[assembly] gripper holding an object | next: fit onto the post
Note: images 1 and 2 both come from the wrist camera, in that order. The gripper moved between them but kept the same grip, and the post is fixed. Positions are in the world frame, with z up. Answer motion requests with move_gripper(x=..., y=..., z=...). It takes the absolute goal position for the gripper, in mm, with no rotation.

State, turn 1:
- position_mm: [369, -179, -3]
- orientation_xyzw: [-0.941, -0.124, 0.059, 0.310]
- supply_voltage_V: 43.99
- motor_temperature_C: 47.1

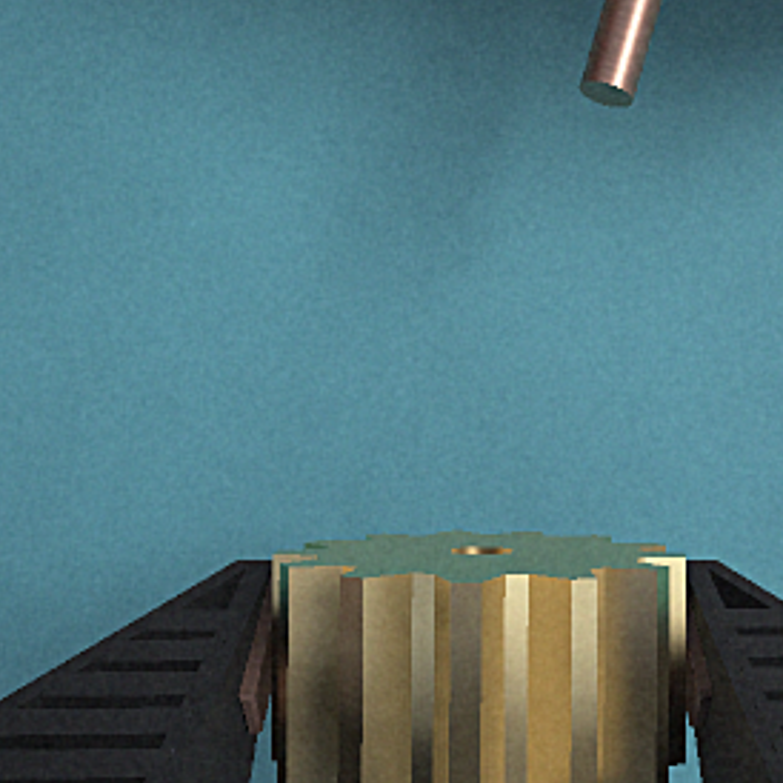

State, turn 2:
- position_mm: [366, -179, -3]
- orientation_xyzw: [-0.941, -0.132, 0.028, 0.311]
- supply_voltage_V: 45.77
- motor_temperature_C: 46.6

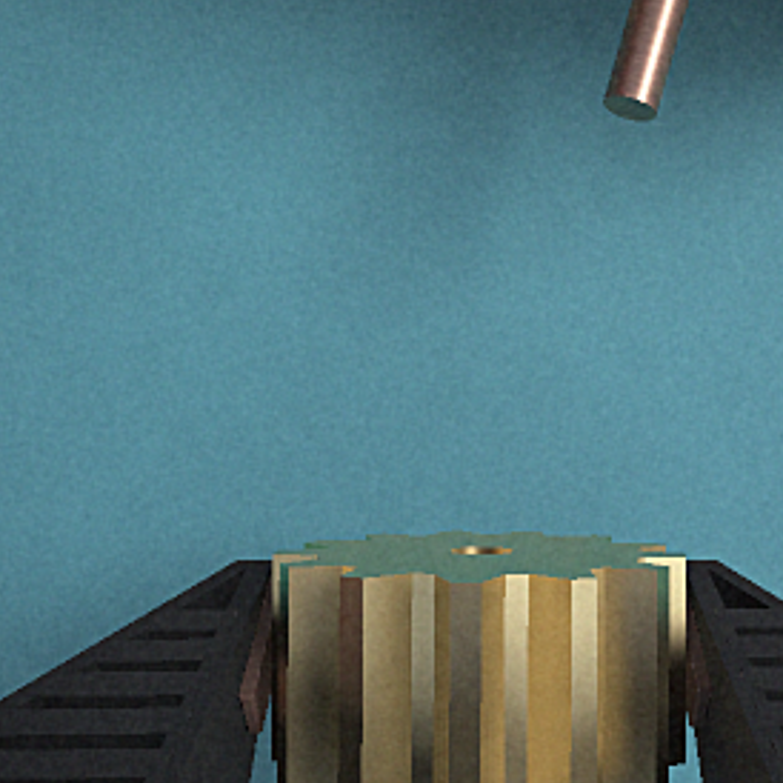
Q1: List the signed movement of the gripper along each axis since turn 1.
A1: [-3, 0, 0]
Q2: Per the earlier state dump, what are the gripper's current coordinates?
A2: [366, -179, -3]
